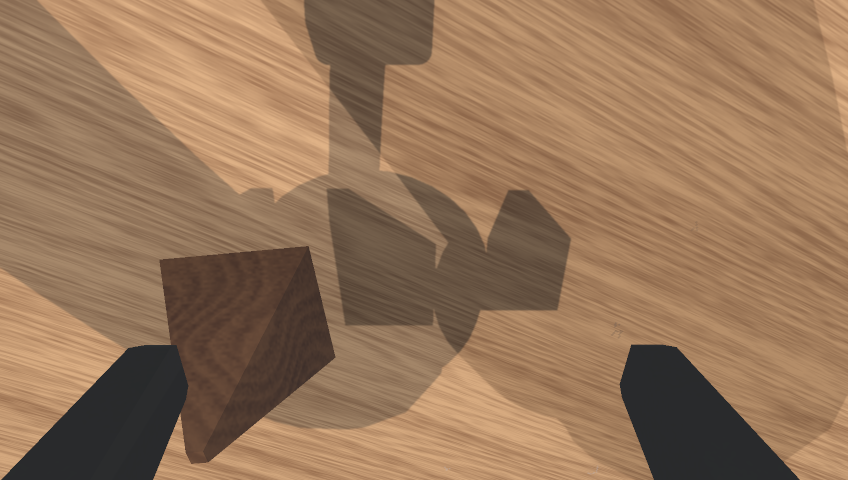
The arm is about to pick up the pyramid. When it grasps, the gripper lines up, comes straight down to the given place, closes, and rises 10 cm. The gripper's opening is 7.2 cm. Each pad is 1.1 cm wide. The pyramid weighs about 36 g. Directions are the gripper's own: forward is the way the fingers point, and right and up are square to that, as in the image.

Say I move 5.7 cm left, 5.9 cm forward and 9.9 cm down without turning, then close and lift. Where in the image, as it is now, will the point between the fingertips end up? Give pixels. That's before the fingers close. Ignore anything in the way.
[241, 452]

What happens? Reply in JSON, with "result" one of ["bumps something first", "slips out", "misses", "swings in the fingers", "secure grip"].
{"result": "misses"}

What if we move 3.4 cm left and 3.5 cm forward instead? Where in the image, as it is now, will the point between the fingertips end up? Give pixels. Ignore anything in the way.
[250, 249]

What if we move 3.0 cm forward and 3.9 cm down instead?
[406, 393]

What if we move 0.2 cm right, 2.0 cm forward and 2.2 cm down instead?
[413, 371]
